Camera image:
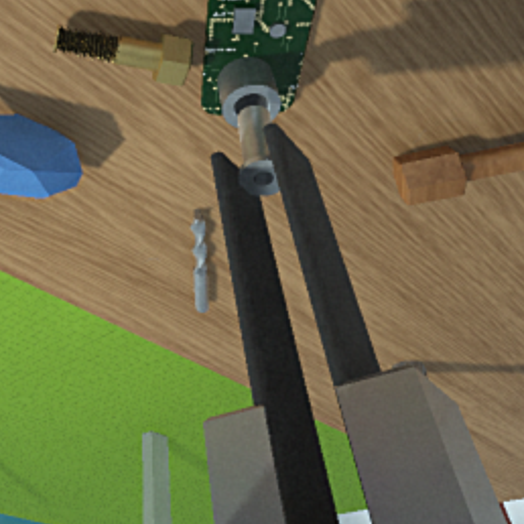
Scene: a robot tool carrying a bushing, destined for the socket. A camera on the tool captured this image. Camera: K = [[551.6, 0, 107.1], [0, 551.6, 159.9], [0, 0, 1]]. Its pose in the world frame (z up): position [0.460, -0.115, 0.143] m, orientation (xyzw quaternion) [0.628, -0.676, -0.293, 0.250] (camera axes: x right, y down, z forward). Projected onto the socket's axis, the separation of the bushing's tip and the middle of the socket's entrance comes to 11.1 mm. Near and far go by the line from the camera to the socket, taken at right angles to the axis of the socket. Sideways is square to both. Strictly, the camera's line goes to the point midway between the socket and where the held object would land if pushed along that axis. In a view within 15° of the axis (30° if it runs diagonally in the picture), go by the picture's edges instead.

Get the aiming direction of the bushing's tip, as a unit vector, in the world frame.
[-0.08, -0.06, -0.99]
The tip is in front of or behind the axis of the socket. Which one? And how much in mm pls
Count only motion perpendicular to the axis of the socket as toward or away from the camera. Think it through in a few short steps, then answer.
Tip at (253, 118), socket at (251, 107)
Gap along the axis ≈ 11.1 mm
Pushed straight in, it lands at (248, 96)
Its miss has a component of 11.7 px toward the viewer
Scale that way ≈ 2.29 px/mm
Offset = 11.7 / 2.29 = 5.1 mm
Answer: in front, 5.1 mm
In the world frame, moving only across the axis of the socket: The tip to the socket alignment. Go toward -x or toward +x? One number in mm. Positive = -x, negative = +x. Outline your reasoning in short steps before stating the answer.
Move to the right ≈ 0.0 mm, along [0.26, -0.96, 0.00]
Move away from the viewer ≈ 5.1 mm, along [-0.96, -0.26, 0.00]
x: 0.0 × 0.26 + 5.1 × -0.96 = -4.9 mm
Answer: 4.9
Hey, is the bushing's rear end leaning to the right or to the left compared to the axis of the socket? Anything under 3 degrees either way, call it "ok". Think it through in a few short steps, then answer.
Tip at (253, 118)
20 mm back along its center line: (260, 160)
If it were straight, that would be at (264, 164)
The difference has a component of 2.9 px to the left
At about 3.6 px/mm, that's 2.9 / 3.6 = 0.8 mm
Its rear end leans asin(0.8 / 20) = 2° that way, so its tip points to the right
Answer: ok
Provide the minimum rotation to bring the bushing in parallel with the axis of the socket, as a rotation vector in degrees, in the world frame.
[4, -5, 0]
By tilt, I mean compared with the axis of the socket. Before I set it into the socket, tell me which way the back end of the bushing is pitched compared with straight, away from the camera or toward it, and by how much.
Toward the camera by 5°
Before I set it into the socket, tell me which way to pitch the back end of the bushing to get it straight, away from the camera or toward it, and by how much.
Away from the camera by 5°
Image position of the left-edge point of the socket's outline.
(234, 111)
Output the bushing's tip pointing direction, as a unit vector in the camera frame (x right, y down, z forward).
[0.10, -0.65, 0.75]
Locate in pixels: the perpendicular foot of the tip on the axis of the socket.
(256, 130)
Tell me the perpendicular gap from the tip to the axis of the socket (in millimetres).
5.1 mm
